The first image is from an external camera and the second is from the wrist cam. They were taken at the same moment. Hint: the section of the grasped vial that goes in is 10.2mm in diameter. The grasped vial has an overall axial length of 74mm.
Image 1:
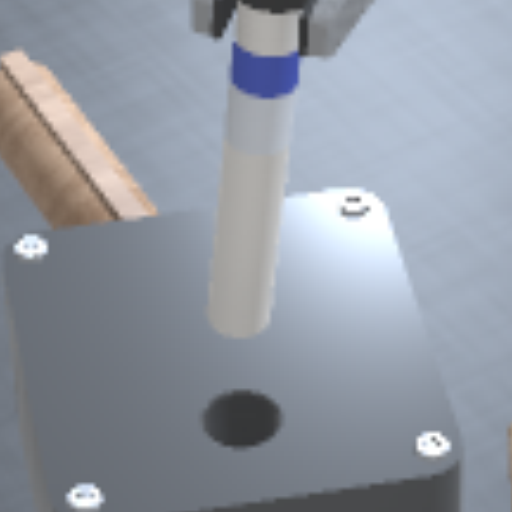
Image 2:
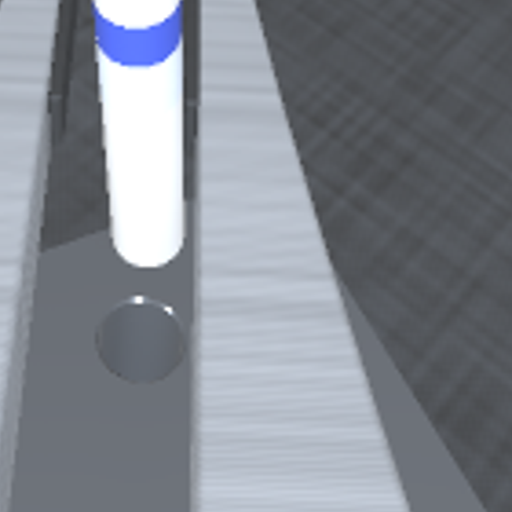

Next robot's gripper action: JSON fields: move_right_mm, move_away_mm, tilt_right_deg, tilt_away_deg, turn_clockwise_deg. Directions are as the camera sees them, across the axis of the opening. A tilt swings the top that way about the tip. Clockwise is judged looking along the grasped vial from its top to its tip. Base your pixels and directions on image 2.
{"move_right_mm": 0.6, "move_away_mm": -1.2, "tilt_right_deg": 5, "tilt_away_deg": 6, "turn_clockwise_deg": 0}
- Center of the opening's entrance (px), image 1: [241, 418]
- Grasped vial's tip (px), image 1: [237, 320]
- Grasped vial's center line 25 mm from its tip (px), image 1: [251, 195]
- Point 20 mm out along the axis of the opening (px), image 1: [237, 331]
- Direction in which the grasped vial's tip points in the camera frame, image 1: [-0.09, 0.75, 0.66]
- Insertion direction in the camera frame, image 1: [0.02, 0.70, 0.72]
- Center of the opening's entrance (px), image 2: [141, 339]
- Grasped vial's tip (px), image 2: [148, 236]
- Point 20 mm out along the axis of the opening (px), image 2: [150, 260]
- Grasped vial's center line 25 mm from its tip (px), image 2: [143, 136]
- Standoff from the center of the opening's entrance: 24 mm
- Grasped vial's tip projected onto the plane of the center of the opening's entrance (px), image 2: [138, 331]
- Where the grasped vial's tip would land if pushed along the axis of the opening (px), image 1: [242, 424]
